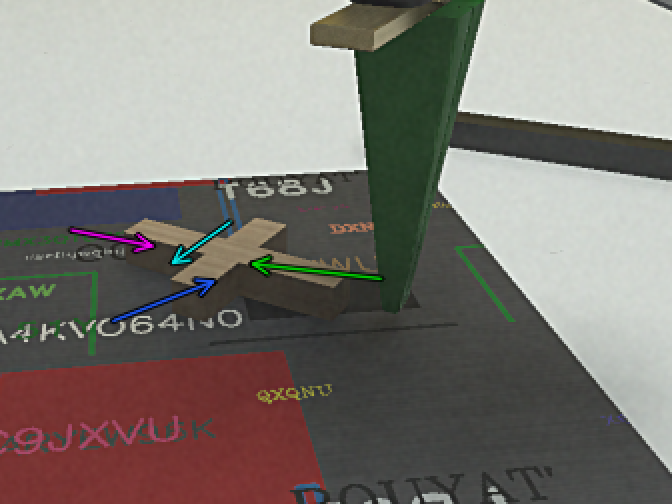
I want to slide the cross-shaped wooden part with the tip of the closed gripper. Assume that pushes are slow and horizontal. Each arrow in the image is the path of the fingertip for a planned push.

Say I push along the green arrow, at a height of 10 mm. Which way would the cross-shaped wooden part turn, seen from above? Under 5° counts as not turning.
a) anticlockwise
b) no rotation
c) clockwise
c
